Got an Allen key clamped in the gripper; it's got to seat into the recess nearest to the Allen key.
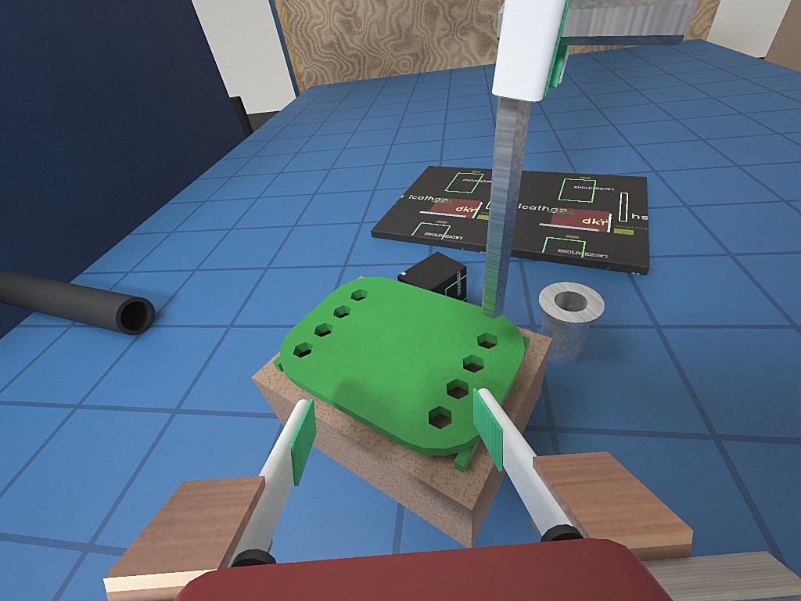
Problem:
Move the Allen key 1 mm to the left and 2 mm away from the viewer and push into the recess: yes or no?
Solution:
No. That move goes the wrong way. Shift the Allen key 1 mm to the left and 2 mm toward the viewer. Then push it straight in.
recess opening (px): [487, 340]
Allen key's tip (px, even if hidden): [491, 312]
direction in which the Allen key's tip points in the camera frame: [0.10, 0.72, 0.69]
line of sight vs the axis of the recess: 42°

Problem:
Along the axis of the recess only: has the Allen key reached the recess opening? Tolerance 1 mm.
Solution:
no
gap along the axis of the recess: 12 mm
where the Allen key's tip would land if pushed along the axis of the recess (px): [490, 336]
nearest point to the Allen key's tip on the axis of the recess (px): [488, 316]
